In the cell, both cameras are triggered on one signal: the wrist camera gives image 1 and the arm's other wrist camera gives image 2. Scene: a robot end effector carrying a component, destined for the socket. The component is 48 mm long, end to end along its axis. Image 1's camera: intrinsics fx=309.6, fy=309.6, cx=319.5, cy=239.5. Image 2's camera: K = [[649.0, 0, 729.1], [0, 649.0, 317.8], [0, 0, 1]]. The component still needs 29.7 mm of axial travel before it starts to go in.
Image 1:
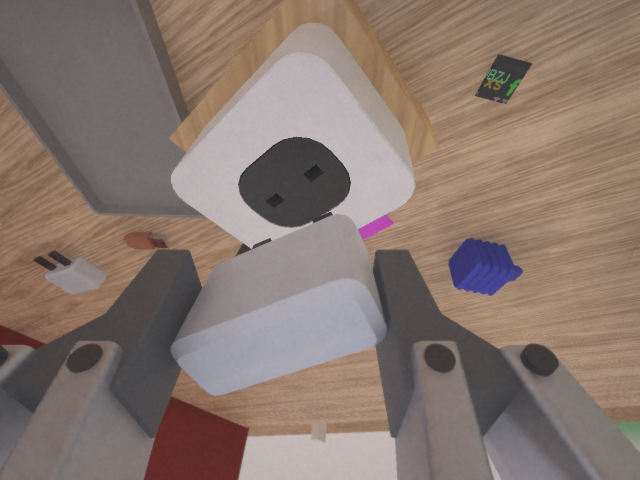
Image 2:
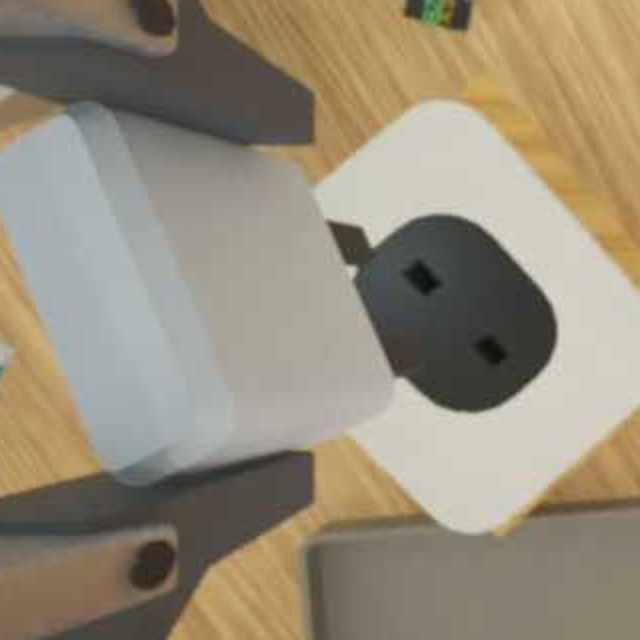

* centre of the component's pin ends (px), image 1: (294, 232)
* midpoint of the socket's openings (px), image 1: (293, 188)
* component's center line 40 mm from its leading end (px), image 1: (279, 321)
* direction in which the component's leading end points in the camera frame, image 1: [0.01, -0.49, 0.87]
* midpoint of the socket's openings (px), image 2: (456, 315)
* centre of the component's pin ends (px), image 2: (386, 301)
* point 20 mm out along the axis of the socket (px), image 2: (430, 322)
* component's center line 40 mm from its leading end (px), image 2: (163, 294)
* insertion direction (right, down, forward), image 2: [-0.15, -0.08, 0.99]
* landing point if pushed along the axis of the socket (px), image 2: (434, 294)
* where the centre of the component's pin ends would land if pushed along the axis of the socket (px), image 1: (304, 179)
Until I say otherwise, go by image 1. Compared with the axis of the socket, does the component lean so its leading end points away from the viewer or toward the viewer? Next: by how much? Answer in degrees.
away, 18°
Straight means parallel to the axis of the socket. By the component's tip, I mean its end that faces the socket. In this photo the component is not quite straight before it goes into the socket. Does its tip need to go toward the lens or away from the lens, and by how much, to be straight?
Toward the lens, 18°
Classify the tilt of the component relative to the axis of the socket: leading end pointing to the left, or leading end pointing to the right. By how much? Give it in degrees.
0°
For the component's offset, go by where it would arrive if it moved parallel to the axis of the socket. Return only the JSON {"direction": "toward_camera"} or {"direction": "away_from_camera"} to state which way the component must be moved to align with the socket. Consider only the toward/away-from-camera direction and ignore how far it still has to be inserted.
{"direction": "away_from_camera"}
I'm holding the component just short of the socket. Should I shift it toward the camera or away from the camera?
I should shift it away from the camera.
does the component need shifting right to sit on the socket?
no
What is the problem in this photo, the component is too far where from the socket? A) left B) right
B
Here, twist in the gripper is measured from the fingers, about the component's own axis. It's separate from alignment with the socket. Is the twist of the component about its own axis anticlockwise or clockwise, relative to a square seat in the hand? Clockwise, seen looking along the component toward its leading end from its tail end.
anticlockwise
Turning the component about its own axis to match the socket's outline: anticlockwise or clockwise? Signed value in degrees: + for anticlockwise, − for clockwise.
15
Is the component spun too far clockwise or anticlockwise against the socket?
clockwise
